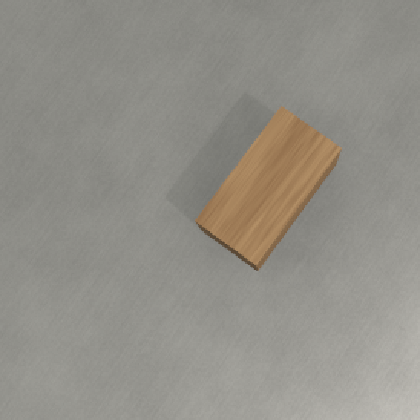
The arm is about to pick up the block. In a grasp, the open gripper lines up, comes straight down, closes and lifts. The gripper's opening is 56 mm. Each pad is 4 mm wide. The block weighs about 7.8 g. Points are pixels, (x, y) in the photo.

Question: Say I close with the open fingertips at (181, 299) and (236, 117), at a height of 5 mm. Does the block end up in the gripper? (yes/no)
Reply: no
